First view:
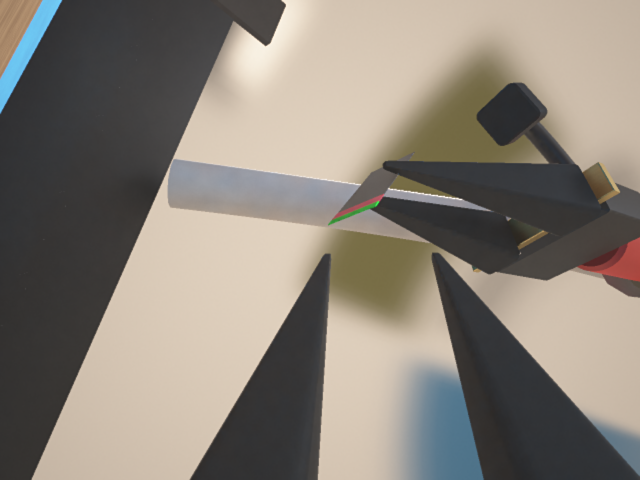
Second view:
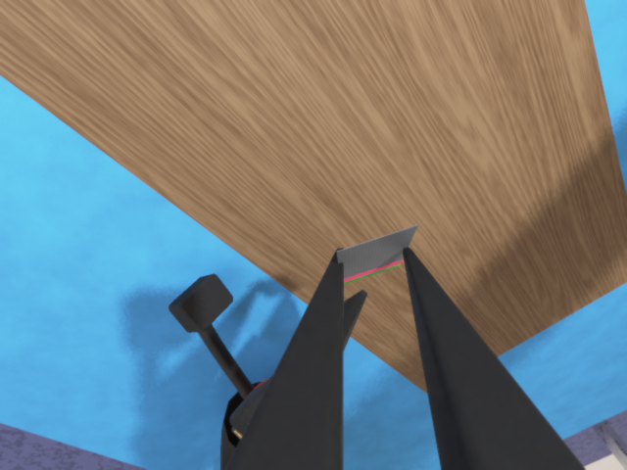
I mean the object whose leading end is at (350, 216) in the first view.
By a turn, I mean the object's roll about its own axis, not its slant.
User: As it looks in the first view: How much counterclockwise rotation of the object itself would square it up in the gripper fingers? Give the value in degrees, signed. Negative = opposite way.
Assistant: 18
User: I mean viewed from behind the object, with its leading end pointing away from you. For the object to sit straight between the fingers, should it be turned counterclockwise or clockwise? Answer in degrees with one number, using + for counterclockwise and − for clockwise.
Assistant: -18
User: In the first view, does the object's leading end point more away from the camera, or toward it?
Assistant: toward
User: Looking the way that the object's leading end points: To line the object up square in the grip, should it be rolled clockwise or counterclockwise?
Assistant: clockwise
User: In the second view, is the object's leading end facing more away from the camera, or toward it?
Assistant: away
